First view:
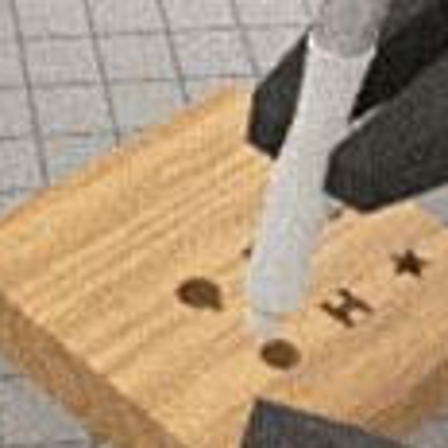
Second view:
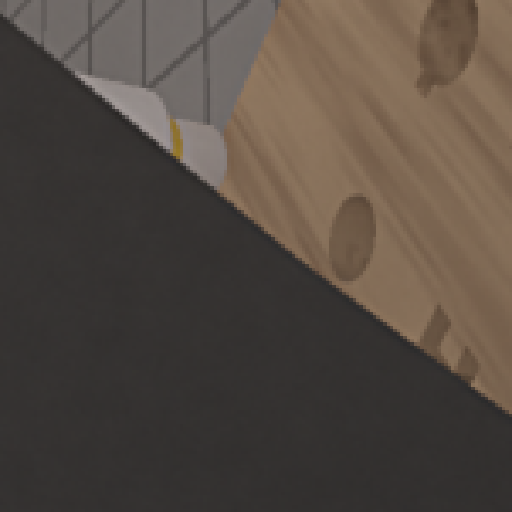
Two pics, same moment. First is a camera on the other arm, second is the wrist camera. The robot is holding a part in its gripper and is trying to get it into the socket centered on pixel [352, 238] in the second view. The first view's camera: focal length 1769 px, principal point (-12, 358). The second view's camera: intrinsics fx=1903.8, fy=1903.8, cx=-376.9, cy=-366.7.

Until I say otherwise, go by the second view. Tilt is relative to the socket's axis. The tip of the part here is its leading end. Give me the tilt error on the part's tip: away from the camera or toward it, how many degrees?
Away from the camera, 8°
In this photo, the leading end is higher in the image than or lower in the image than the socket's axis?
Higher
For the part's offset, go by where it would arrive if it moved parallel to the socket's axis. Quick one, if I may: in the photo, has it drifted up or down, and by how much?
Up, 2.4 mm
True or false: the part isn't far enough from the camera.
False
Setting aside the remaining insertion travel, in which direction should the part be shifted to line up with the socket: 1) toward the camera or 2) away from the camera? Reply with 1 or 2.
1
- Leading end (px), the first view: (263, 326)
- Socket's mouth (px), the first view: (280, 354)
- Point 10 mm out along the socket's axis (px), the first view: (289, 307)
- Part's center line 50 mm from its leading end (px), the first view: (346, 26)
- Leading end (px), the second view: (206, 163)
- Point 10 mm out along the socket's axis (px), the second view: (224, 203)
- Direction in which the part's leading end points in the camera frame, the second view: [0.94, 0.26, 0.23]
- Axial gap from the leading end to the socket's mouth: 9.7 mm
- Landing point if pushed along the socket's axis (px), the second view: (325, 196)
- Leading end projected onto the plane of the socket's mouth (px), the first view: (255, 371)
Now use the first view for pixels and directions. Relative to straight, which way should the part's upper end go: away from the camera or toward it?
Its upper end should go toward the camera.
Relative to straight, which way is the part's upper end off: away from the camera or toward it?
Its upper end is off away from the camera.
